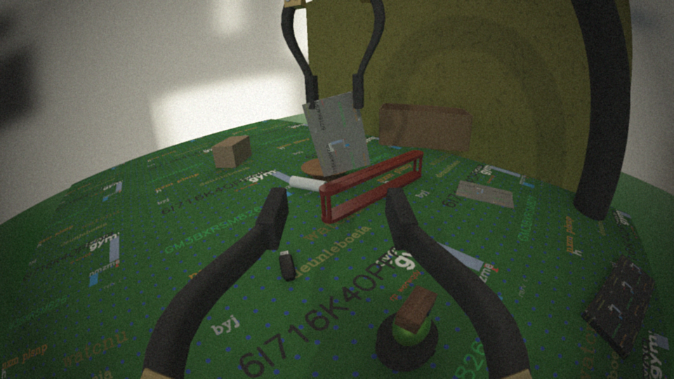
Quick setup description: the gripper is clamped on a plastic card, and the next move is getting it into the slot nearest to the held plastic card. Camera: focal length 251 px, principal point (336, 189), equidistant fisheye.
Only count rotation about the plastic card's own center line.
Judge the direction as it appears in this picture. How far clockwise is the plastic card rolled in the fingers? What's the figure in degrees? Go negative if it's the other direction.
-20

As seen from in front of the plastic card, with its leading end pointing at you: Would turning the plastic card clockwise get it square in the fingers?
no

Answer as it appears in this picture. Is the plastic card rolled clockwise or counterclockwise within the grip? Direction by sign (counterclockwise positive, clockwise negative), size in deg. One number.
20
